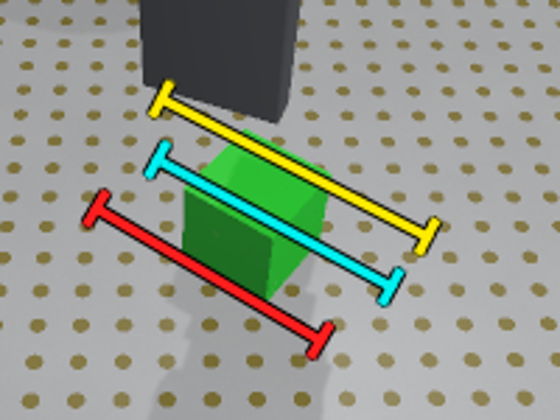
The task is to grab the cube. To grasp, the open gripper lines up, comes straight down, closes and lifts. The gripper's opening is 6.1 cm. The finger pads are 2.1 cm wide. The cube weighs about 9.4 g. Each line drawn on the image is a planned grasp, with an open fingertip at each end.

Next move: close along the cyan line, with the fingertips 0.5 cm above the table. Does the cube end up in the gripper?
Yes
